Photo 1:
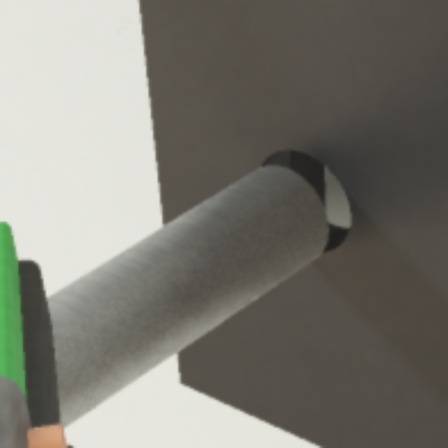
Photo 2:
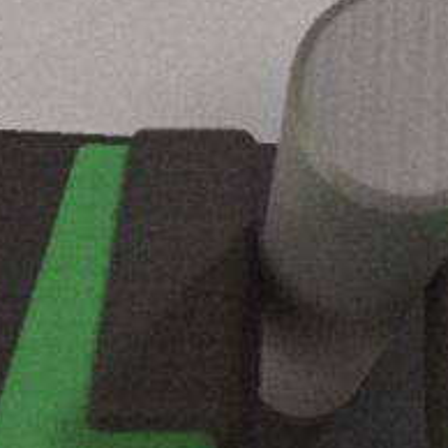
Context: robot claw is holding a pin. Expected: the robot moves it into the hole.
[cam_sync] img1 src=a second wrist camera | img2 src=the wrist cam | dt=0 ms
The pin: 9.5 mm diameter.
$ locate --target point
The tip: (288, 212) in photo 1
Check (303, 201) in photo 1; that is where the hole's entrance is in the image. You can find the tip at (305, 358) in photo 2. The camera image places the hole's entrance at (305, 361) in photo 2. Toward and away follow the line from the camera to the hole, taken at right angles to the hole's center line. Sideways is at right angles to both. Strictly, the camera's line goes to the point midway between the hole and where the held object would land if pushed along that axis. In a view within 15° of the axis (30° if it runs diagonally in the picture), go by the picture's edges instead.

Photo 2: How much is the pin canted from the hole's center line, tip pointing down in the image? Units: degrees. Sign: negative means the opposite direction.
0
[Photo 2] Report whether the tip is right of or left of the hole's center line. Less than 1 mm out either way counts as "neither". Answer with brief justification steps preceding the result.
Tip at (305, 358), hole at (305, 361)
Gap along the axis ≈ 2.1 mm
Pushed straight in, it lands at (305, 361)
Its miss has a component of 0.0 px left
Scale that way ≈ 12.49 px/mm
Offset = 0.0 / 12.49 = 0.0 mm
=> neither
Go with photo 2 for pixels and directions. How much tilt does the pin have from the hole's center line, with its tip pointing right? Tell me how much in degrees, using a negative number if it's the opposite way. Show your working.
Tip at (305, 358)
50 mm back along its center line: (352, 237)
If it were straight, that would be at (288, 235)
The difference has a component of 64.4 px right
At about 18.53 px/mm, that's 64.4 / 18.53 = 3.5 mm
Its rear end leans asin(3.5 / 50) = 4° that way, so its tip points left
=> -4
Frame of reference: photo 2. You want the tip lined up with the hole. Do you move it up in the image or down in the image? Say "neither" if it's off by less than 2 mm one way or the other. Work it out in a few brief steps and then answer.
Tip at (305, 358), hole at (305, 361)
Gap along the axis ≈ 2.1 mm
Pushed straight in, it lands at (305, 361)
Its miss has a component of 0.0 px up in the image
Scale that way ≈ 12.34 px/mm
Offset = 0.0 / 12.34 = 0.0 mm
=> neither
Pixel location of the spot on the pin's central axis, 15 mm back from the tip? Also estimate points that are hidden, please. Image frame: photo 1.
(177, 284)
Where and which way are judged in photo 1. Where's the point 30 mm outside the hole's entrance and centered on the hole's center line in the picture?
(73, 373)
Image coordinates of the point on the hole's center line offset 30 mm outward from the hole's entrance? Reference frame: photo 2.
(297, 301)
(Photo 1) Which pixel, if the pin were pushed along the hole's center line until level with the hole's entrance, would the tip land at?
(303, 201)
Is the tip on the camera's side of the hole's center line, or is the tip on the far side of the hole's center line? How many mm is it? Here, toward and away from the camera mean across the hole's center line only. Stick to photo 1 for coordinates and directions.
0.0 mm
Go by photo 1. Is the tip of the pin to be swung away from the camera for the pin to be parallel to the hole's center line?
no
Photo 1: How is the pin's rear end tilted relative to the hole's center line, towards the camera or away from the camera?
towards
